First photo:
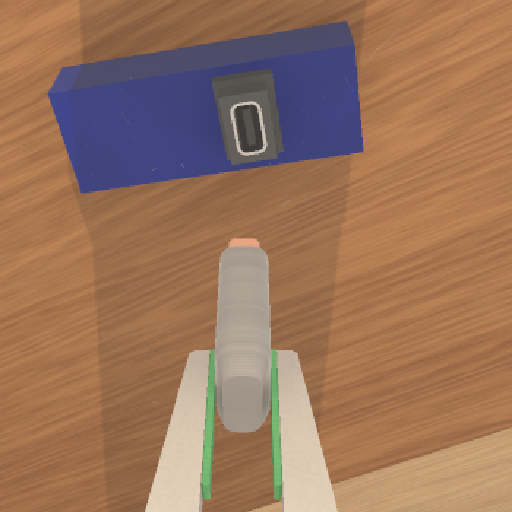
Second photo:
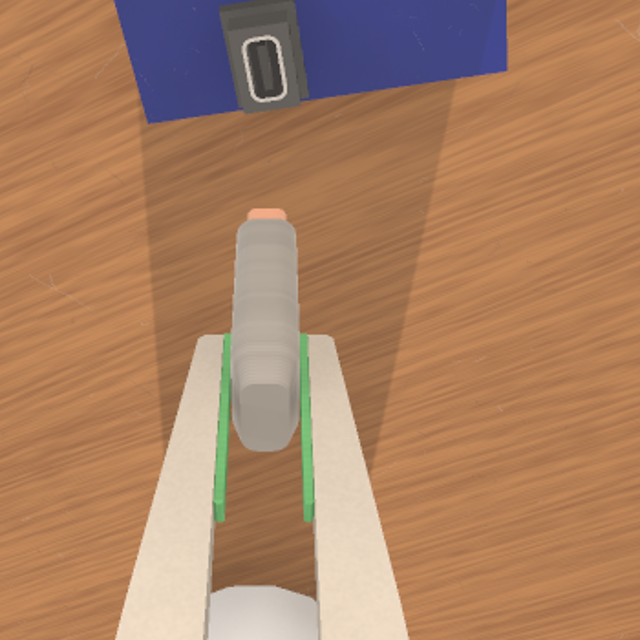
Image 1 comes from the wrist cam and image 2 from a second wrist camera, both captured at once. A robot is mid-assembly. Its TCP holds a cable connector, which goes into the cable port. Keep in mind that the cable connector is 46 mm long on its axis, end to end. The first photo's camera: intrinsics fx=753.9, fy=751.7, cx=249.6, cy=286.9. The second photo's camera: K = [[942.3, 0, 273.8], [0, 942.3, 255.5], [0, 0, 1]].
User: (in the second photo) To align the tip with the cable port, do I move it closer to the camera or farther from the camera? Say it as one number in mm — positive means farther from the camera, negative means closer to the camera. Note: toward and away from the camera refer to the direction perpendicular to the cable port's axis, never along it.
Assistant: +0.2
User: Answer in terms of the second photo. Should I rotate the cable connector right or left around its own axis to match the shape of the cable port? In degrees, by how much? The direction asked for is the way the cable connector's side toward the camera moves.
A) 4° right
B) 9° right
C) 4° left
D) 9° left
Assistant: D
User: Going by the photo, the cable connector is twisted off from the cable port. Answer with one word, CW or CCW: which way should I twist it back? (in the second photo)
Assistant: CCW
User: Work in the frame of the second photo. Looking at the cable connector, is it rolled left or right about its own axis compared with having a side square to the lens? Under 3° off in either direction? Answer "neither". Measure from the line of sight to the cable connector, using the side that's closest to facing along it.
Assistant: neither
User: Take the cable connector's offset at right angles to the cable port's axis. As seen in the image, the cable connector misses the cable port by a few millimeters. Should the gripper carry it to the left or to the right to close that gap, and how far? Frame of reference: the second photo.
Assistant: To the left, 0.9 mm
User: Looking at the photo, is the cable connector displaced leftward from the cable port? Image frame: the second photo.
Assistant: No
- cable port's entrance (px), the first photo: (248, 128)
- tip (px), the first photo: (244, 265)
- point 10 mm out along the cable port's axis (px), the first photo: (248, 142)
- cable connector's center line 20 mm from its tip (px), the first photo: (243, 318)
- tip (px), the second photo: (266, 241)
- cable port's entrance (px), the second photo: (265, 69)
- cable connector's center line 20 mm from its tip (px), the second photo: (266, 309)
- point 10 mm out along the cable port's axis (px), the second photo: (264, 87)
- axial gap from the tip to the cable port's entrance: 74.5 mm
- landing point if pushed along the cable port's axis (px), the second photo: (268, 68)
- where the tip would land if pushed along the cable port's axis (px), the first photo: (245, 129)
